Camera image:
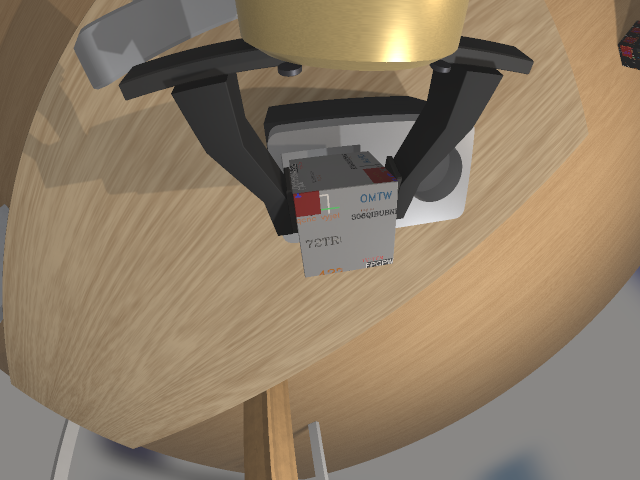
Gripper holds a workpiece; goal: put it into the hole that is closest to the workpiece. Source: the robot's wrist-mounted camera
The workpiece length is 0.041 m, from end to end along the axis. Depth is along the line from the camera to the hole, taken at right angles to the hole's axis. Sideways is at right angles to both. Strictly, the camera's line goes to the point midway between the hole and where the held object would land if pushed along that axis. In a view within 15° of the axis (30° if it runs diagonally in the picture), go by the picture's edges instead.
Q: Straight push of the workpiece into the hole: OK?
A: No. Move the workpiece 3 mm left. Then guide it straight in.
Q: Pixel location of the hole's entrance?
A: (324, 185)
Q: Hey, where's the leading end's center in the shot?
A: (331, 191)
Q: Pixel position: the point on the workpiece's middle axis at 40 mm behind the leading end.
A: (348, 231)
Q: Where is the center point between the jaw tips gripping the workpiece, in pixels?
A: (339, 215)
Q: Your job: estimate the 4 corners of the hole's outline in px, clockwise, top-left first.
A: (280, 153), (360, 144), (361, 213), (291, 223)
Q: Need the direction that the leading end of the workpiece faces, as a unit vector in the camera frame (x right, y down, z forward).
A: [-0.14, -0.51, 0.85]
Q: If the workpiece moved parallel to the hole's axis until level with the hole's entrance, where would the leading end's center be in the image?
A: (328, 183)
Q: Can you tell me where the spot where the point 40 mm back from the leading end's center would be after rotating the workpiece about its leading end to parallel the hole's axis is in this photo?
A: (348, 231)
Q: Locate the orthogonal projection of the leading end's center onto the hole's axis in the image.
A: (327, 193)
